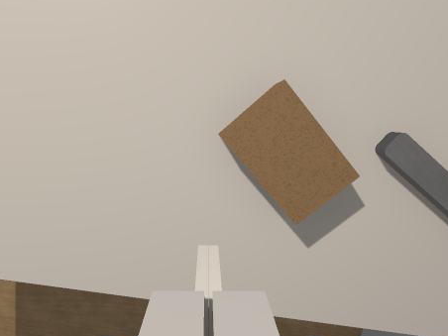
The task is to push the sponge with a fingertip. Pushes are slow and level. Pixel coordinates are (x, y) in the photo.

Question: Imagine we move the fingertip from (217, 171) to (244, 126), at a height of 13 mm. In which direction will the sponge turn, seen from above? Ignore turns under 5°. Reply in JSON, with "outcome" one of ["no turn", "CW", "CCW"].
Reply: {"outcome": "CW"}
